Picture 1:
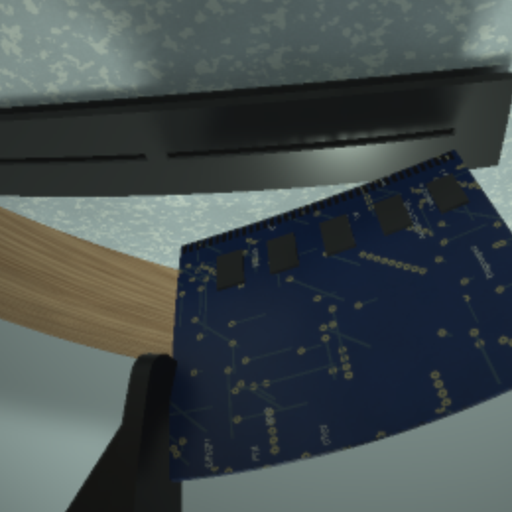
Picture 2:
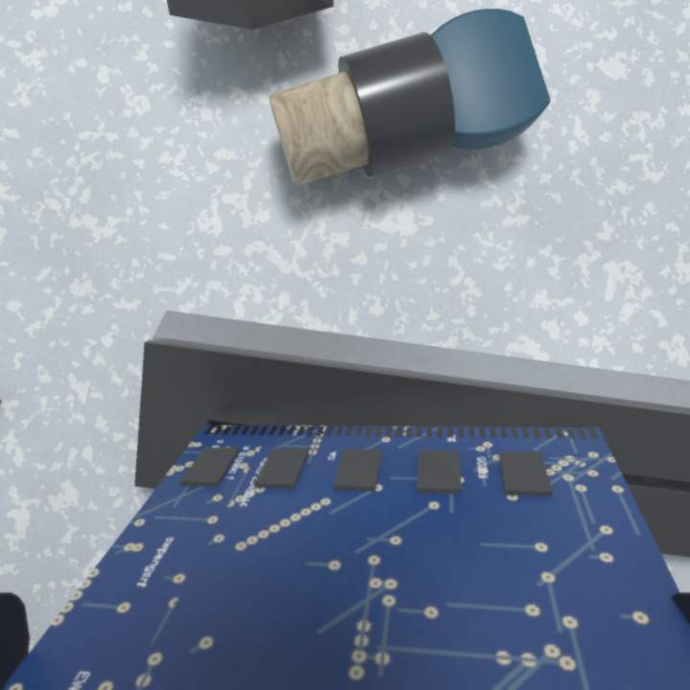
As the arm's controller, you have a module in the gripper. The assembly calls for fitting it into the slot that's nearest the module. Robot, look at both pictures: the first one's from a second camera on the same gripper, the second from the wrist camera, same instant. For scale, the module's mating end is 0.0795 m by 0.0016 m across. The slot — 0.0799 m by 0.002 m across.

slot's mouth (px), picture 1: (307, 146)
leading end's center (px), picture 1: (315, 203)
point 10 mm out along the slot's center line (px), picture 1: (308, 175)
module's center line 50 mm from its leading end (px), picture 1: (353, 361)
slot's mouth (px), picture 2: (381, 448)
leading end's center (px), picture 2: (388, 429)
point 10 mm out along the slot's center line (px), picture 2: (384, 466)
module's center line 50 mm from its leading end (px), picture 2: (349, 651)
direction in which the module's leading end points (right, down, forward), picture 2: [0.17, -0.39, 0.91]
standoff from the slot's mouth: 12.5 mm
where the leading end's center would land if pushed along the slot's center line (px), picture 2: (384, 410)
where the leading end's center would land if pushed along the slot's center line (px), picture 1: (314, 168)

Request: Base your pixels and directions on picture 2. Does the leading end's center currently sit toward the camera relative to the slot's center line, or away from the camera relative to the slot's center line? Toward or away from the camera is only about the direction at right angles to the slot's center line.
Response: toward

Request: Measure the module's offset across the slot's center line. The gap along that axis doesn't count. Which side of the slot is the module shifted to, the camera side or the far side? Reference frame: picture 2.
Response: The camera side, 8.8 mm.

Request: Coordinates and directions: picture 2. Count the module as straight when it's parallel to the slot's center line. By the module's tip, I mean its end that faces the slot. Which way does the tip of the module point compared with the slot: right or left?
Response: Right

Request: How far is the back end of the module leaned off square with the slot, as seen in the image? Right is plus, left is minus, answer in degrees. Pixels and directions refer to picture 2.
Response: -11°

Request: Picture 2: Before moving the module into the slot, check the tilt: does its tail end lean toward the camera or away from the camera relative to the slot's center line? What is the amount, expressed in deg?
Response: away, 10°

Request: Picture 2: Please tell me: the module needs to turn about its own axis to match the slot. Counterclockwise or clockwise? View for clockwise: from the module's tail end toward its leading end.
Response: clockwise

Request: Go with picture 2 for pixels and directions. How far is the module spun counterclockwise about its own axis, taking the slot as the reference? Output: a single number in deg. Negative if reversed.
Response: 12

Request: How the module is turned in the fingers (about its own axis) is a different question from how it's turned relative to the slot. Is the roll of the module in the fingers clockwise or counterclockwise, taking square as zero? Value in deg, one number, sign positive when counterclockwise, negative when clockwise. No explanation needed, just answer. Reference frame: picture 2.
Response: 5

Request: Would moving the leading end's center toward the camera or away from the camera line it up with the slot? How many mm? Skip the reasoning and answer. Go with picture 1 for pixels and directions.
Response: toward, 8.9 mm
